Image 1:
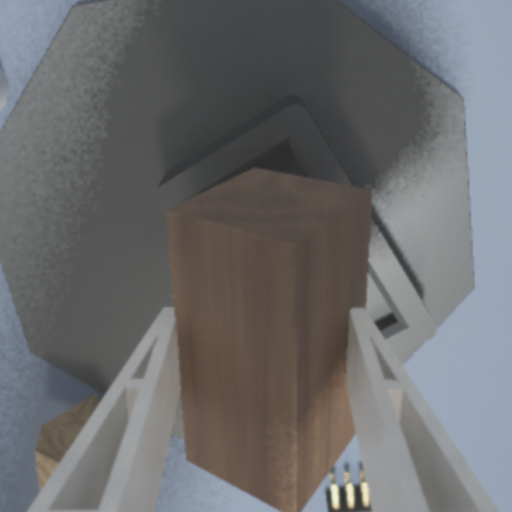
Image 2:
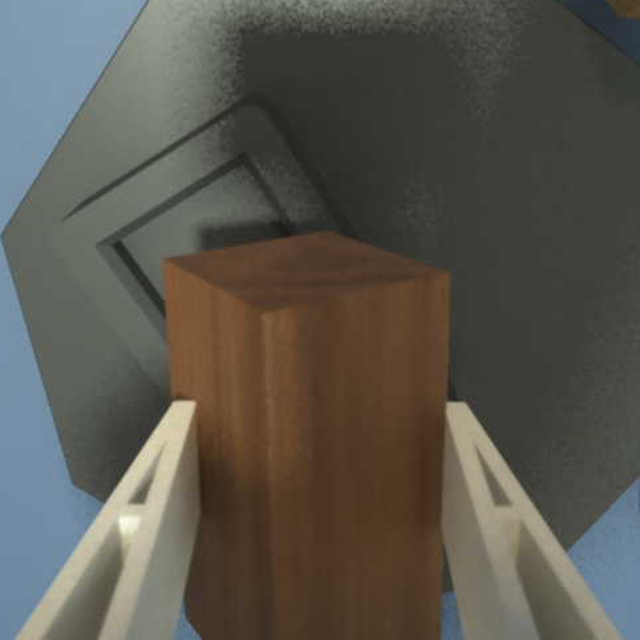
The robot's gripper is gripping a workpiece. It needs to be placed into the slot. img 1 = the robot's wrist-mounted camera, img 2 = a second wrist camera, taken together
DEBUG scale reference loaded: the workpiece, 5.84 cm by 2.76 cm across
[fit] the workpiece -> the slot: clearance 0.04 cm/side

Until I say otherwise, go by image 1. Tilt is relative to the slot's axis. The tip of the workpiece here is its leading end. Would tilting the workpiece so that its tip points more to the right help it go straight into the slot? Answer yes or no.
no
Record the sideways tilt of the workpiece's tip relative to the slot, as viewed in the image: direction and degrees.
Right, 33°
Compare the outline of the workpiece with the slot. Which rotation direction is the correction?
Counterclockwise
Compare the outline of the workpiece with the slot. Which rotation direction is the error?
Clockwise
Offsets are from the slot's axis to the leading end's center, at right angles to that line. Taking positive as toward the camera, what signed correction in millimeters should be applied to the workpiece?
-2.9 mm
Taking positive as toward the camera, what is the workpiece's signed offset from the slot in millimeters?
+2.9 mm
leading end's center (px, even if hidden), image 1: [309, 300]
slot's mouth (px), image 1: [300, 266]
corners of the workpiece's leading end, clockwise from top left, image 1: [258, 169], [371, 191], [358, 424], [262, 384]
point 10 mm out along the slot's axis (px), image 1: [302, 283]
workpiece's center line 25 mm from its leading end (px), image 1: [245, 358]
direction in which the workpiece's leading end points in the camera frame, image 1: [0.56, -0.32, 0.77]
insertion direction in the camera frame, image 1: [0.01, -0.32, 0.95]
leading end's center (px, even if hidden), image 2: [254, 423]
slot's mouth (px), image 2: [266, 340]
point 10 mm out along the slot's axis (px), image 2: [262, 363]
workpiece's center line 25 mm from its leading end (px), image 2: [345, 493]
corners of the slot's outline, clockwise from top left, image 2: [108, 248], [242, 165], [414, 426], [287, 494]
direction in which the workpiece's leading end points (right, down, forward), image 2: [-0.54, -0.21, 0.82]
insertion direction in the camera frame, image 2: [0.02, -0.31, 0.95]
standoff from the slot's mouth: 25.2 mm
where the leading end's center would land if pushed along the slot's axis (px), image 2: [264, 355]
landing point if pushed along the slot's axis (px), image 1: [302, 255]
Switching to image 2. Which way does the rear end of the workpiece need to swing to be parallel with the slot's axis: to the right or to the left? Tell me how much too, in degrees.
left, 32 deg
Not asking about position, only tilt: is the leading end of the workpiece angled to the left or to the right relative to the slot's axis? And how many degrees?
left, 32 deg
